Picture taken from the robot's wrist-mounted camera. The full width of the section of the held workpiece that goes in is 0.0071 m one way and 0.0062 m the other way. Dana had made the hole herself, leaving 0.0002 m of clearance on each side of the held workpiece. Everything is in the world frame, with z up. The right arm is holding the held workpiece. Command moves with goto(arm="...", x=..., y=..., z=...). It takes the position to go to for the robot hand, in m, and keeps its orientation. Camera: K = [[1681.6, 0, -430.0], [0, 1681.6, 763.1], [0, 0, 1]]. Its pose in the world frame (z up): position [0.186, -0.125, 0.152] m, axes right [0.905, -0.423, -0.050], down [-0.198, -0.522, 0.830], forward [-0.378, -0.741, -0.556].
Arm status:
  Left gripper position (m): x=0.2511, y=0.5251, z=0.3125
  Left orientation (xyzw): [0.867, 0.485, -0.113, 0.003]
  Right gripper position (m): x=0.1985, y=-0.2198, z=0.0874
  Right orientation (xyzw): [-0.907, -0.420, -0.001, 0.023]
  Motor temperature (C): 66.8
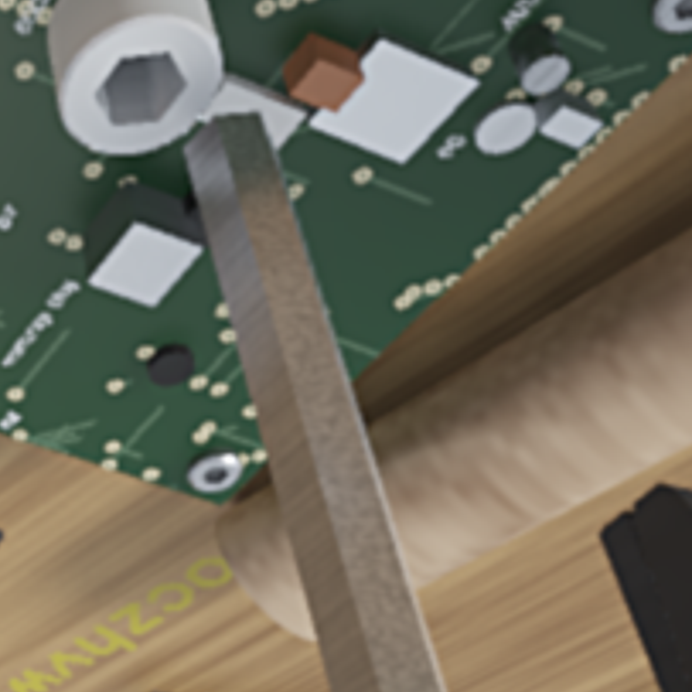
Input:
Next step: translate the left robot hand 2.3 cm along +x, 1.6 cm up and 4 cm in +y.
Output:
goto(arm="left", x=0.2741, y=0.5651, z=0.3285)

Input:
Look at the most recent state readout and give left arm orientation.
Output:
[0.867, 0.485, -0.113, 0.003]

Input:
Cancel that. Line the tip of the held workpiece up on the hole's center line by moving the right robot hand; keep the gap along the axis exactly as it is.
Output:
goto(arm="right", x=0.1928, y=-0.2142, z=0.0874)
